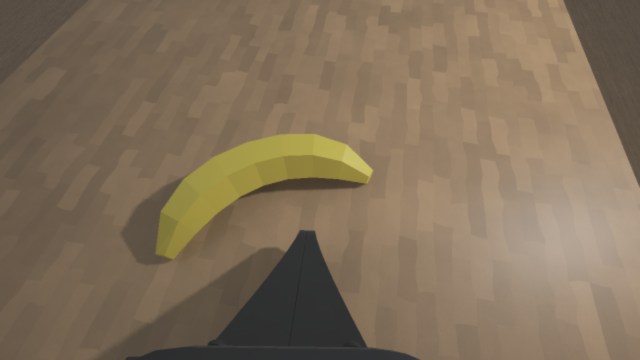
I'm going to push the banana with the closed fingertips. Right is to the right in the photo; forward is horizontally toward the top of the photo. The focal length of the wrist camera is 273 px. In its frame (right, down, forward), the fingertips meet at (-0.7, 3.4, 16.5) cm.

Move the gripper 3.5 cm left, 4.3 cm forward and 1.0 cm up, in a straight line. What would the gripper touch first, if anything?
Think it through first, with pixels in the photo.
Path of the gripper's tip: (307, 235) to (254, 166)
Height above the table: 1.6 cm to 2.6 cm
After 5.0 cm, a finger hits the banana at (253, 168).
Answer: The banana
